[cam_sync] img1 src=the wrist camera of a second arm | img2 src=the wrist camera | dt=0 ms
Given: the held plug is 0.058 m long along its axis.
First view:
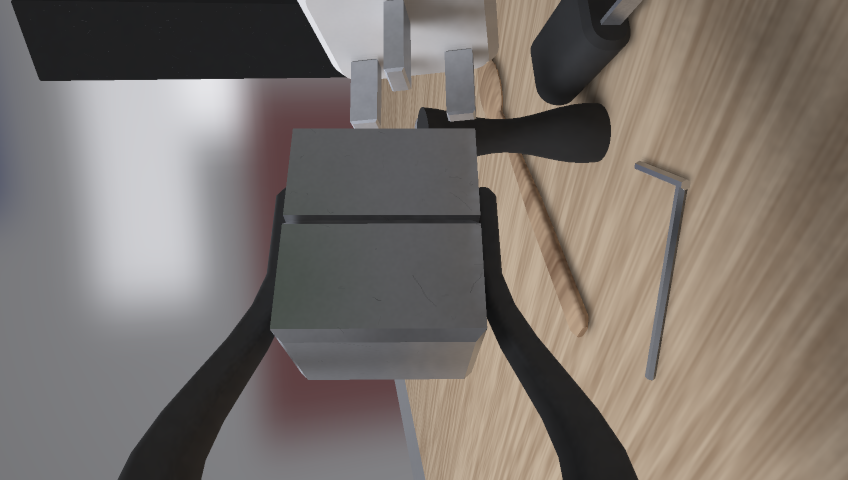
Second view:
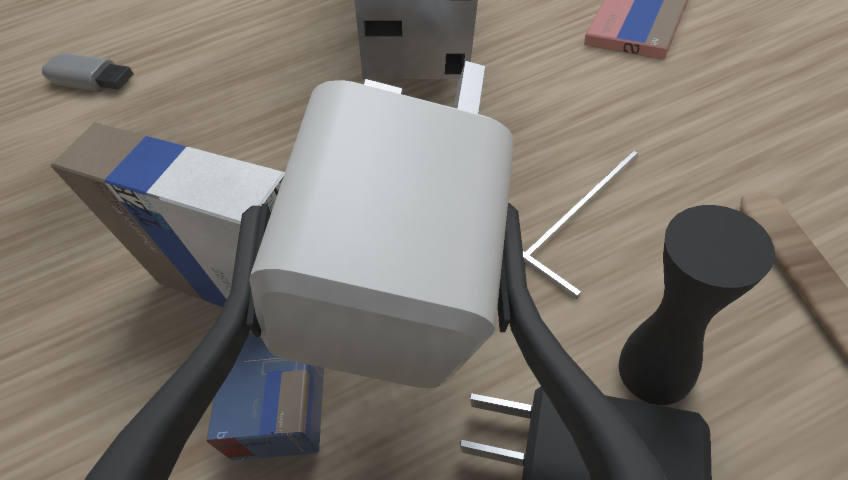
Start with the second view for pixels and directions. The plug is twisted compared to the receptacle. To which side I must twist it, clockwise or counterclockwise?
Counterclockwise

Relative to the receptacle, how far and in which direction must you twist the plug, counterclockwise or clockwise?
Twist it 10.1° counterclockwise.

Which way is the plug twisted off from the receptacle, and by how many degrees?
Clockwise, 10.1°

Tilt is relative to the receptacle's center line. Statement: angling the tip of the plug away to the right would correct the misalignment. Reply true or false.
false

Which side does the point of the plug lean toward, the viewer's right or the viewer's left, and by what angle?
The viewer's right, 10.3°

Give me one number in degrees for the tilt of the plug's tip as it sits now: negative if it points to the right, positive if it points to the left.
-10.3°

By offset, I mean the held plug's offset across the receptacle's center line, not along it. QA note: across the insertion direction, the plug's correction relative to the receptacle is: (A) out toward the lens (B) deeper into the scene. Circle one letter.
A

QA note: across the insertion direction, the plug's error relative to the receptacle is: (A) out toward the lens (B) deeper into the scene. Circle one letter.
B

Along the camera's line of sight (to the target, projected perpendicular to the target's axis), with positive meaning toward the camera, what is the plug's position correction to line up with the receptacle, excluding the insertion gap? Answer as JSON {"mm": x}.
{"mm": 3.4}
